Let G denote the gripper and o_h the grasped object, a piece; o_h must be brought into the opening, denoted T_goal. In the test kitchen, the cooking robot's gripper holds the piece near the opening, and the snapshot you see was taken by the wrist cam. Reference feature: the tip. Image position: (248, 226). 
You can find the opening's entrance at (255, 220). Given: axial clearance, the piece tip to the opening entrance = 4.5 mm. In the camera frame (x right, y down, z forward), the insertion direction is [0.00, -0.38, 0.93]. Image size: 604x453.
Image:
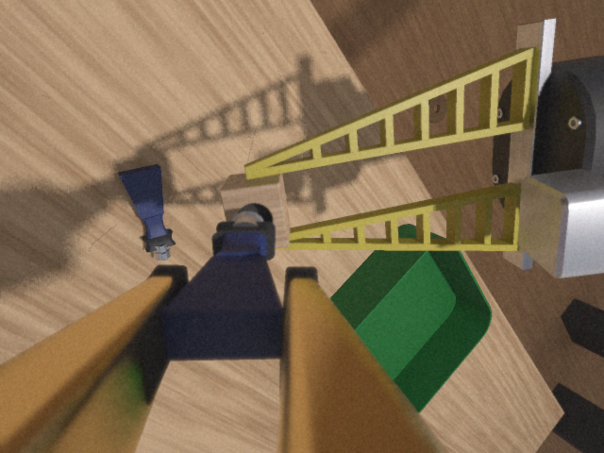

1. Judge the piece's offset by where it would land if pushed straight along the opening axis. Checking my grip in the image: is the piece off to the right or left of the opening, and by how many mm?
Left, 1.8 mm

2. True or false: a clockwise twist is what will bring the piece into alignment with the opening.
False

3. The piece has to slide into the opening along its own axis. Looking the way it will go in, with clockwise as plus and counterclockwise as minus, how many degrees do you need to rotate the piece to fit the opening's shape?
-8°

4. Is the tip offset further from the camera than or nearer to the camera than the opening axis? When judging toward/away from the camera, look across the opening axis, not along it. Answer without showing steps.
Further

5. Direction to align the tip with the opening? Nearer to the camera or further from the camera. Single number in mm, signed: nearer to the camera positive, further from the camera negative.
1.3

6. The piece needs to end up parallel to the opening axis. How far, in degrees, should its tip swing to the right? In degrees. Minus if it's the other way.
2
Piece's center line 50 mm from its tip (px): (232, 299)
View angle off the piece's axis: 22 degrees
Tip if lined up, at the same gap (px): (253, 224)
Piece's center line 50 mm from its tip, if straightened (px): (224, 300)
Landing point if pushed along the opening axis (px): (249, 221)
